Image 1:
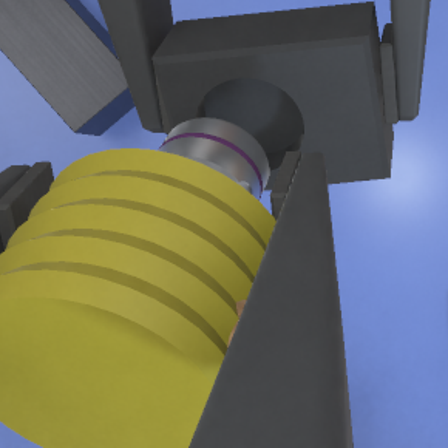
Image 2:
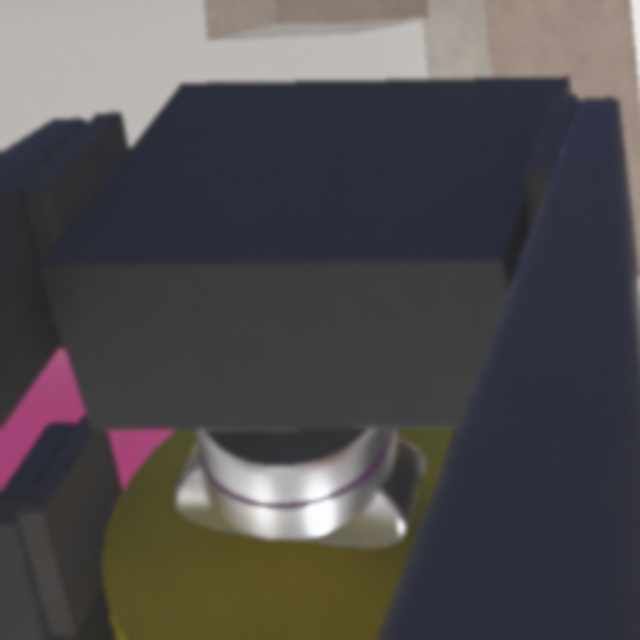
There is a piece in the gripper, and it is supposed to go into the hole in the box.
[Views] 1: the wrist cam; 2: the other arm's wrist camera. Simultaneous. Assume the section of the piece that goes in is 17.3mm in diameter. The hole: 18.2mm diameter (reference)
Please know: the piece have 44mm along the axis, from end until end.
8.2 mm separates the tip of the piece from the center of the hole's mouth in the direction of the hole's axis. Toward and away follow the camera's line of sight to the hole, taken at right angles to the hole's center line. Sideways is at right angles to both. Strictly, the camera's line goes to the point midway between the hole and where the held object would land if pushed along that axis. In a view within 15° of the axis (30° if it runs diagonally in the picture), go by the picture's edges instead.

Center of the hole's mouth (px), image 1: (250,126)
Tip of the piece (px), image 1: (218,158)
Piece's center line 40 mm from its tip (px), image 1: (105,361)
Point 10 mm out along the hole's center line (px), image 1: (238,156)
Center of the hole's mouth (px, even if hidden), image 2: (315,326)
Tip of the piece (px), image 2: (294,391)
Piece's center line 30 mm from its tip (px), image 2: (311,583)
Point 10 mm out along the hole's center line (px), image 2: (336,414)
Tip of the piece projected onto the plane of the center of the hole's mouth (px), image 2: (277,320)
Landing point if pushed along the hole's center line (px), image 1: (229,134)

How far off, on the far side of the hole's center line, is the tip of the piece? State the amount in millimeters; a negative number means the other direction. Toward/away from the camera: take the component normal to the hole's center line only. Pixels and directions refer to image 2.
2.5

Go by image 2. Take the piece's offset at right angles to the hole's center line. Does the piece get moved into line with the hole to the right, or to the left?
right

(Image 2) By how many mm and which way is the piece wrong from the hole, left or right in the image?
3.0 mm left

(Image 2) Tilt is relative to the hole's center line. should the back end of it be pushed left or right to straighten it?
right

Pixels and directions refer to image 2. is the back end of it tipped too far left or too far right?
left

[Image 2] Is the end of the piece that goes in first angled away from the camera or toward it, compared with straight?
toward

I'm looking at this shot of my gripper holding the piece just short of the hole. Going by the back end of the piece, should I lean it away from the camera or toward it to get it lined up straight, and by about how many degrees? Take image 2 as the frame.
Toward the camera, 12.9°

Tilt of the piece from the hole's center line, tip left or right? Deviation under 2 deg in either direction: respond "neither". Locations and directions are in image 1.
Right

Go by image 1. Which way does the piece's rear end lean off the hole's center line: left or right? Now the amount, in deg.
Left, 4.6 deg
